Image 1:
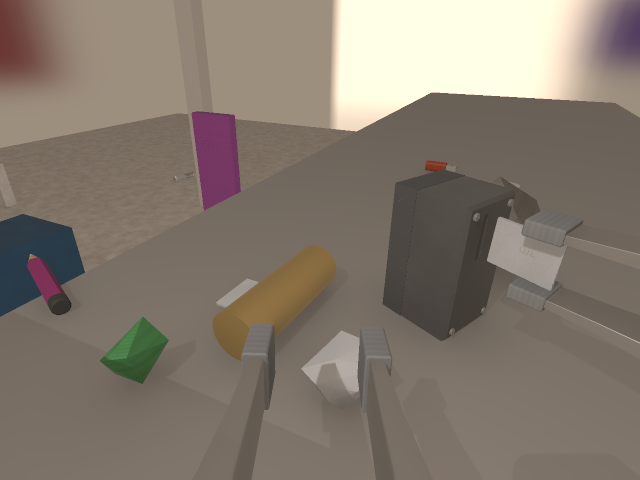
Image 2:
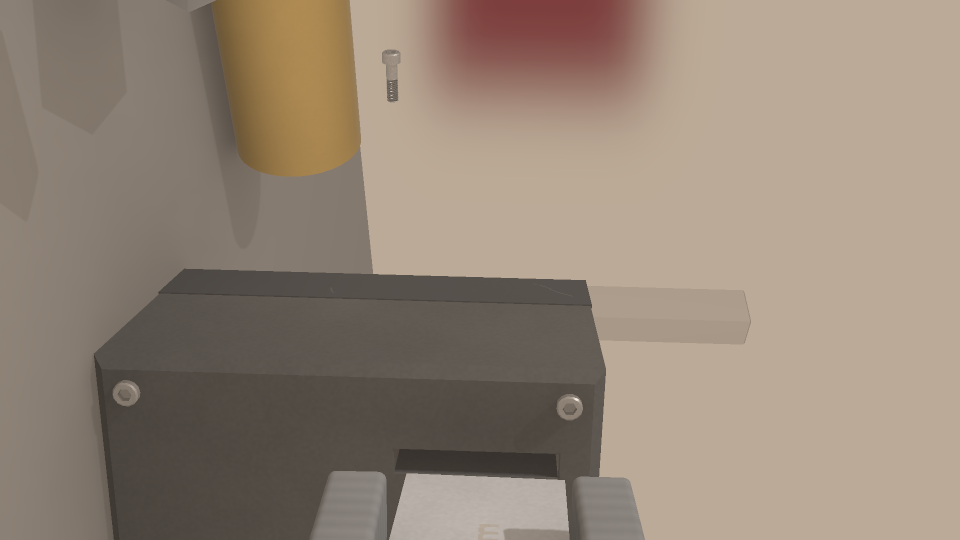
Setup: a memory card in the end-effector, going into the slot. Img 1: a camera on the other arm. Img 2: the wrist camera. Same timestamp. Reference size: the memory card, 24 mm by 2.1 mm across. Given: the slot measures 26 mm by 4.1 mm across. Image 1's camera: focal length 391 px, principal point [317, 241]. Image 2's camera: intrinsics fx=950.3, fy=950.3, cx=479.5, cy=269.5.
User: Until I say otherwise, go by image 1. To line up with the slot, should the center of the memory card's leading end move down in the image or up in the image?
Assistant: down
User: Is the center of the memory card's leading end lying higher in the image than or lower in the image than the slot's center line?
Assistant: higher
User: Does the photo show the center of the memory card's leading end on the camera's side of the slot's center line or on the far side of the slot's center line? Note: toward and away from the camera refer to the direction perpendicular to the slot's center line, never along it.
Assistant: camera's side
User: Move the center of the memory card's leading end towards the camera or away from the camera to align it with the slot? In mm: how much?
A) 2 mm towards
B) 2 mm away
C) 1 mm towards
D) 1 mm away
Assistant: D
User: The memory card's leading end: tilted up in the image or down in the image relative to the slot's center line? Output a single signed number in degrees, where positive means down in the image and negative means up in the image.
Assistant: -2
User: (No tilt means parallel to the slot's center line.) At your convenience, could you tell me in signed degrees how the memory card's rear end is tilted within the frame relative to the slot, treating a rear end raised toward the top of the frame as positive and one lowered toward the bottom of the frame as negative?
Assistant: -2°
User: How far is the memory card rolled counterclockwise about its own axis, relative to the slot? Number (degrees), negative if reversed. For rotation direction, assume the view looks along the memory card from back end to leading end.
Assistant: 0
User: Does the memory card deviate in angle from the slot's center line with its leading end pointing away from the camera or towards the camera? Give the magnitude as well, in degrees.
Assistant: away, 1°
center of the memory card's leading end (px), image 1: [493, 239]
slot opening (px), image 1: [481, 237]
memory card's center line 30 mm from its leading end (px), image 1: [555, 265]
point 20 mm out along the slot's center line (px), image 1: [520, 252]
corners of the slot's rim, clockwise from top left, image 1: [484, 215], [489, 213], [478, 259], [474, 261]
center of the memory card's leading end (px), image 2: [485, 482]
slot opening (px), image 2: [476, 463]
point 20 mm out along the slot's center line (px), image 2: [471, 535]
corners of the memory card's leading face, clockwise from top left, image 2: [406, 472], [564, 479], [564, 492], [406, 485]
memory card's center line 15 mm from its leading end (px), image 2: [480, 534]
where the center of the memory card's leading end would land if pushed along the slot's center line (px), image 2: [486, 463]
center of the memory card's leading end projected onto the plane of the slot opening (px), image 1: [482, 235]
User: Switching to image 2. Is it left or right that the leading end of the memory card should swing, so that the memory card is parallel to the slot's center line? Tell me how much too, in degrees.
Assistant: left, 1°
